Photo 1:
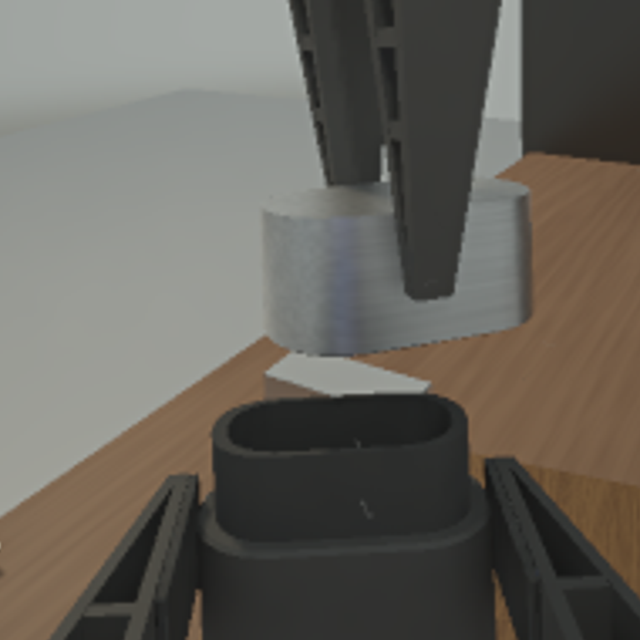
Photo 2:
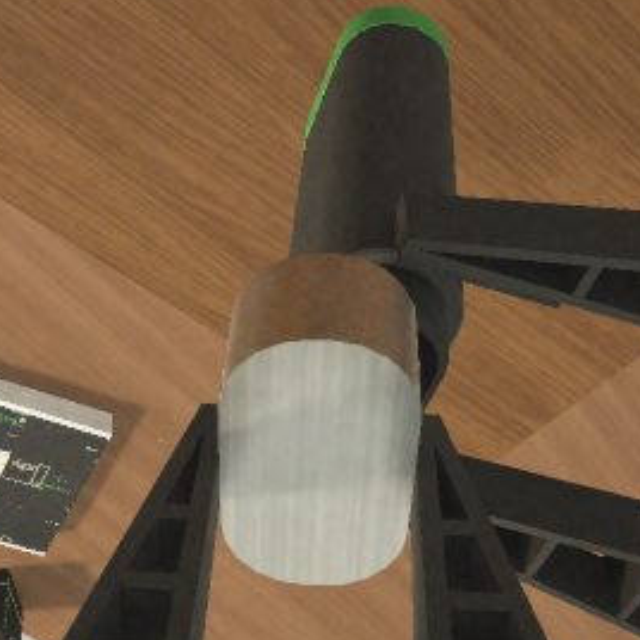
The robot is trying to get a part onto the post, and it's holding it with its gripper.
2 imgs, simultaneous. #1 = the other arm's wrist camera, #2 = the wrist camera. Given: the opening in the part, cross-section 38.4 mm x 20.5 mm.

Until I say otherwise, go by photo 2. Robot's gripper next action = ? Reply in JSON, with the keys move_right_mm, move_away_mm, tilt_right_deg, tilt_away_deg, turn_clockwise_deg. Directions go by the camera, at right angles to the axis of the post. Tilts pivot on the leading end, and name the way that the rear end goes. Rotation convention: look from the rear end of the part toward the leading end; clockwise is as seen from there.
{"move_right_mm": 6.2, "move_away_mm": 12.9, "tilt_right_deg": -1, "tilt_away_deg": 0, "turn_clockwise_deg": 18}

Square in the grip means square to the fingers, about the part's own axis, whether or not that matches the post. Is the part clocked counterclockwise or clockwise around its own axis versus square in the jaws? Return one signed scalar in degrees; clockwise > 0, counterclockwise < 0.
0
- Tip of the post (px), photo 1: (339, 421)
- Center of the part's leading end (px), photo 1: (400, 317)
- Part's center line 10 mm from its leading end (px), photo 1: (398, 254)
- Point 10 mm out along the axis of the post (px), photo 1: (336, 353)
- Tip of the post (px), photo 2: (360, 403)
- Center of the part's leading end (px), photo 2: (320, 381)
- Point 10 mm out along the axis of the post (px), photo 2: (358, 445)
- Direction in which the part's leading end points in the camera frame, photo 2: [0.12, -0.65, 0.75]
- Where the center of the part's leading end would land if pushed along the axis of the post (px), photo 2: (324, 333)
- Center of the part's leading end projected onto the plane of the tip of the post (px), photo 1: (404, 391)
